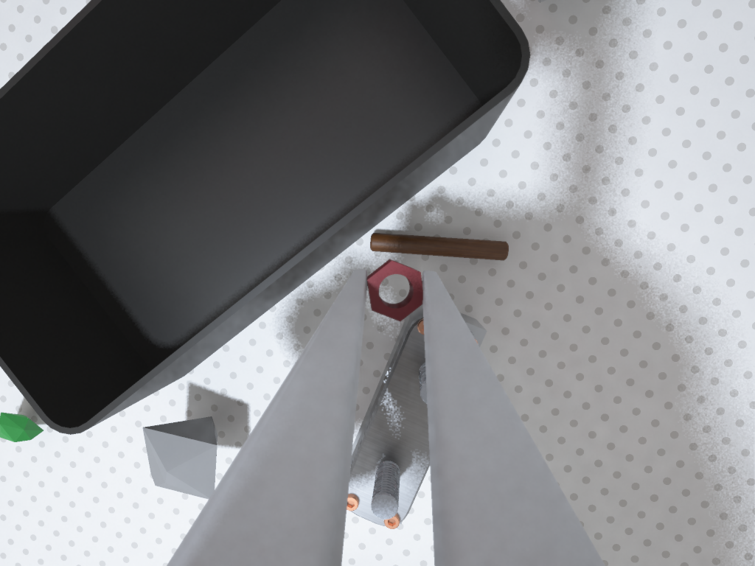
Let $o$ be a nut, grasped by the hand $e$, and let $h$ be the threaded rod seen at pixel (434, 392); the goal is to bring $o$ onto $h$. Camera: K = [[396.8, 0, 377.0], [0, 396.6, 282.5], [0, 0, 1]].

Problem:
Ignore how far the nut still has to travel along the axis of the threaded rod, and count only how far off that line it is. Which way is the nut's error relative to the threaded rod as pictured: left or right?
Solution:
Left

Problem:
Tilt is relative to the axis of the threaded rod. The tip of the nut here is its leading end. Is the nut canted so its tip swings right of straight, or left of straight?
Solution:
Left

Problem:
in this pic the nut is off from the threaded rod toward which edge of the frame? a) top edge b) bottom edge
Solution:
a
